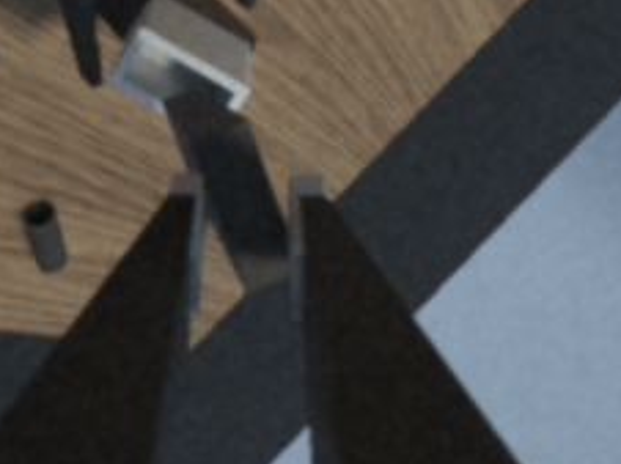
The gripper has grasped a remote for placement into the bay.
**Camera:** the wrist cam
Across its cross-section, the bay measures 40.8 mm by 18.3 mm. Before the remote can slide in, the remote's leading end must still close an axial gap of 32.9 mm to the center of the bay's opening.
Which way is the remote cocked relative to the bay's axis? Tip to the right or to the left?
left

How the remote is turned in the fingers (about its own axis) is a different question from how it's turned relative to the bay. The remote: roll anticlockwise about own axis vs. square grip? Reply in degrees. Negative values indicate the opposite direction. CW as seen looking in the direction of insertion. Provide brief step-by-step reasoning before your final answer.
Across its tip, its midline runs from [178, 147] to [213, 134]
Square in the fingers, that would run from [177, 141] to [215, 140]
So it's rolled about 21° anticlockwise
Answer: 21

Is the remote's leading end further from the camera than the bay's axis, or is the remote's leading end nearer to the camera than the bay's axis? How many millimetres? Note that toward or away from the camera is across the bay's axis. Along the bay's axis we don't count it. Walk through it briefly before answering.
Tip at [196, 140], bay at [179, 86]
Gap along the axis ≈ 32.9 mm
Pushed straight in, it lands at [201, 103]
Its miss has a component of 13.3 px further from the camera
Scale that way ≈ 2.35 px/mm
Offset = 13.3 / 2.35 = 5.7 mm
Answer: further, 5.7 mm

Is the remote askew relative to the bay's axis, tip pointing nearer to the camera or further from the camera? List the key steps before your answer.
Tip at [196, 140]
50 mm back along its center line: [212, 162]
If it were straight, that would be at [185, 215]
The difference has a component of 51.6 px nearer to the camera
At about 2.99 px/mm, that's 51.6 / 2.99 = 17.3 mm
Its back end leans asin(17.3 / 50) = 20° that way, so its tip points further from the camera
Answer: further

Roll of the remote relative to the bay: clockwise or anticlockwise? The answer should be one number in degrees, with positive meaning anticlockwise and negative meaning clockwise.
-39

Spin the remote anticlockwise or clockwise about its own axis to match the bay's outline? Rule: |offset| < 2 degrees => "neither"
anticlockwise

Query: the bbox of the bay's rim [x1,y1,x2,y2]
[121, 41, 235, 129]

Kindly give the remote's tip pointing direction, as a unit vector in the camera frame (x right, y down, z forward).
[-0.17, 0.00, 0.99]

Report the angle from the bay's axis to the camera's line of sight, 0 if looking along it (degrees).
23 degrees

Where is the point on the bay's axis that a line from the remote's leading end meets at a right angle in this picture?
[171, 121]
